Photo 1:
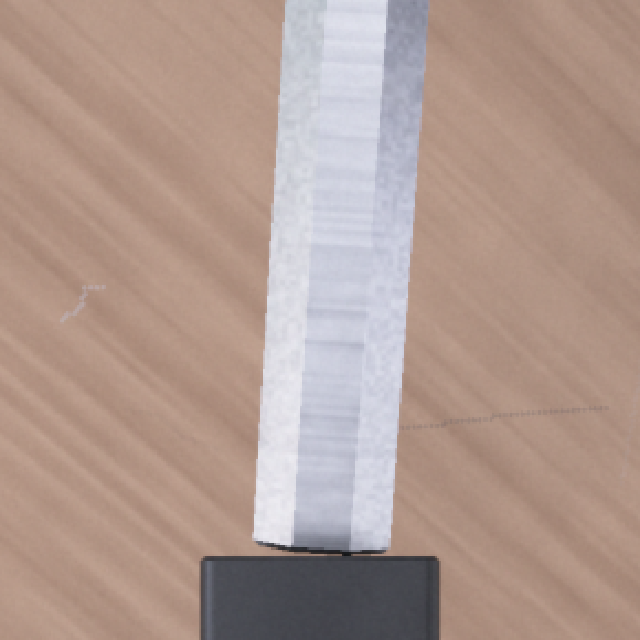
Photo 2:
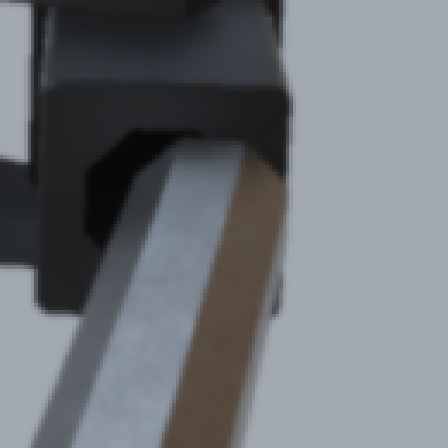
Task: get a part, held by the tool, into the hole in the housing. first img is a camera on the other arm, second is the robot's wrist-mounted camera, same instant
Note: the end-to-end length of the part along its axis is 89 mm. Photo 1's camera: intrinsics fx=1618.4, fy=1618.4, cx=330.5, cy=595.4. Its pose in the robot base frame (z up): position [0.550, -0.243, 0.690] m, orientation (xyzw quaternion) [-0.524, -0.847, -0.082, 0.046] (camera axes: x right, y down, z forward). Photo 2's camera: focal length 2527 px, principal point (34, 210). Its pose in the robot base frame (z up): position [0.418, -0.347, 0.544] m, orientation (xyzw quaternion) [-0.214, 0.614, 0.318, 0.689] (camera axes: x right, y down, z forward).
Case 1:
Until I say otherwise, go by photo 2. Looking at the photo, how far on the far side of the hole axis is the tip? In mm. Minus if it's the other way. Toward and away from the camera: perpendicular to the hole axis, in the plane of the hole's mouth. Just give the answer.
0.5

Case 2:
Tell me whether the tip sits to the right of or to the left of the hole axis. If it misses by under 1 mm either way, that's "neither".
Right

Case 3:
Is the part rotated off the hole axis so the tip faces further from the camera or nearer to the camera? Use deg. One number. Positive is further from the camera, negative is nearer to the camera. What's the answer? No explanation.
-2.7
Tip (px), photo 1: (321, 546)
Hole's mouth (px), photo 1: (320, 558)
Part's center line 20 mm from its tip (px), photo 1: (337, 298)
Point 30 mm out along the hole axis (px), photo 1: (320, 180)
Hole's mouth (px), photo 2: (161, 203)
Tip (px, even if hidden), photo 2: (212, 209)
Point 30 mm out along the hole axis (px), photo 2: (171, 356)
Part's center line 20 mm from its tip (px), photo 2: (177, 323)
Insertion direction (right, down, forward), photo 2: [0.03, -0.31, 0.95]
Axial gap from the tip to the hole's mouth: 1.0 mm
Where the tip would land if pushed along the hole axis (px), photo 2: (211, 205)
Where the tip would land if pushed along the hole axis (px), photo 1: (321, 559)

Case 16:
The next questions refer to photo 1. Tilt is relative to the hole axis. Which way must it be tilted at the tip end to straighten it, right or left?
right
